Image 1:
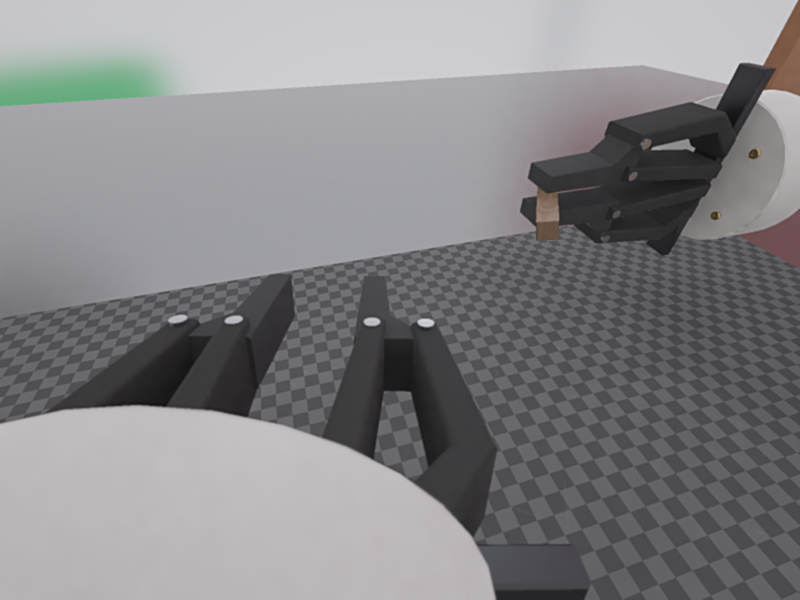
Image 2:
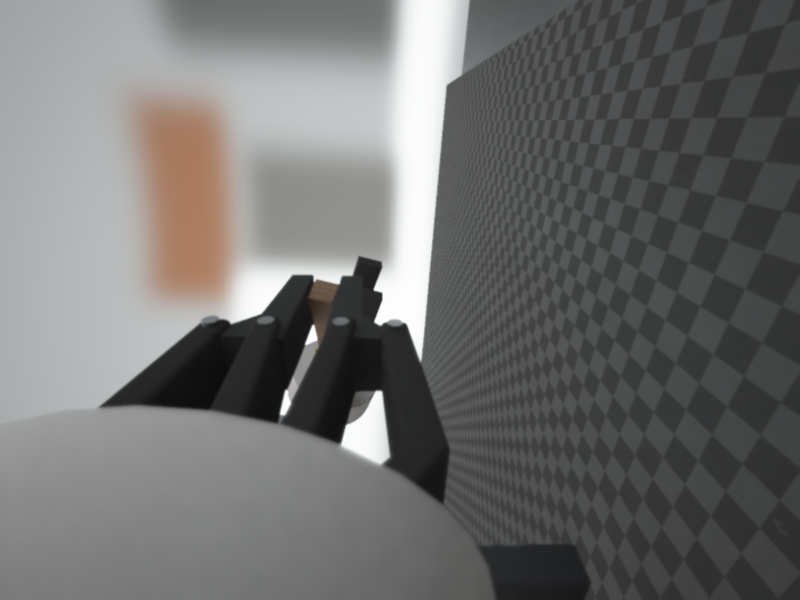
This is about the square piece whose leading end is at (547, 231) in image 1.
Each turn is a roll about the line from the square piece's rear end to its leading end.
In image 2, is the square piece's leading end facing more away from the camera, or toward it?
away
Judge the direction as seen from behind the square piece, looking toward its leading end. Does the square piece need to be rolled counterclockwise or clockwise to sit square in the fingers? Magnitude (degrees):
13.0° counterclockwise
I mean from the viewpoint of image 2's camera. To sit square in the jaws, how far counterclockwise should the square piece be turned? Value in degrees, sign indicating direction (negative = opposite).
13.0
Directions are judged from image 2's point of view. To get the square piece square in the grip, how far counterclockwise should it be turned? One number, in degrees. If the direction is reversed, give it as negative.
13.0
